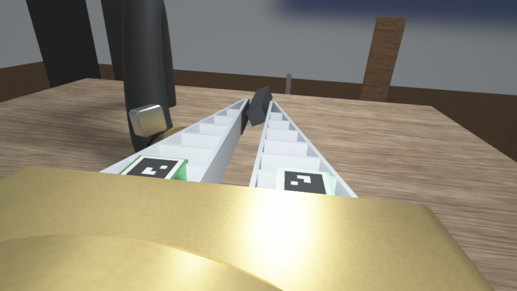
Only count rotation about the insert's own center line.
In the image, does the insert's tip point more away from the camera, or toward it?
away
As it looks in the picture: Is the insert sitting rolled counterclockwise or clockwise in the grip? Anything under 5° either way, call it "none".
counterclockwise
